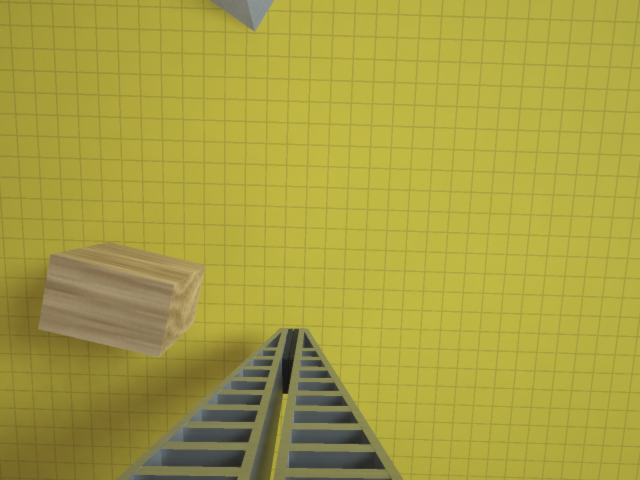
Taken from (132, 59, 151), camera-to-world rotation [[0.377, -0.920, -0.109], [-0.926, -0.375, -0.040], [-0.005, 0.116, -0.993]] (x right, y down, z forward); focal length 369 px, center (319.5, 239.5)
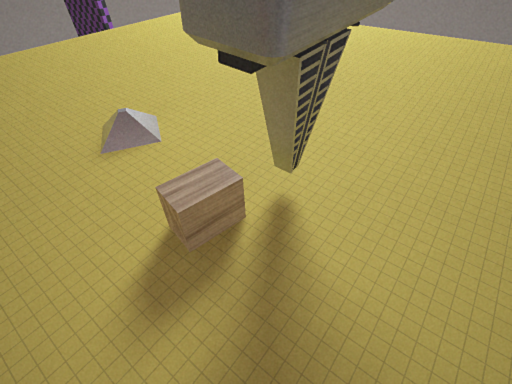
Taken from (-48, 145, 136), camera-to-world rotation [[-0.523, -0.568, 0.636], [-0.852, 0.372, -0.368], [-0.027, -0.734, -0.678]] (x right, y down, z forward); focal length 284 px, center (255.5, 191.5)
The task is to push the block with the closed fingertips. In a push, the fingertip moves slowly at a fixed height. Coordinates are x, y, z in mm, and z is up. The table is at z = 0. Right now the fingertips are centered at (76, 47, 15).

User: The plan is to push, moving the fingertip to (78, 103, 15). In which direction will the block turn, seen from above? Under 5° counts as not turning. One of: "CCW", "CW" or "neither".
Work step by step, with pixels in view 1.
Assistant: The push goes from (293, 343) to (159, 285).
In view 1, it goes mostly left.
The center of mass is at (131, 293).
The push's line passes above the center of mass.
Pushing left, above the center of mass, turns it counterclockwise.
Answer: CCW
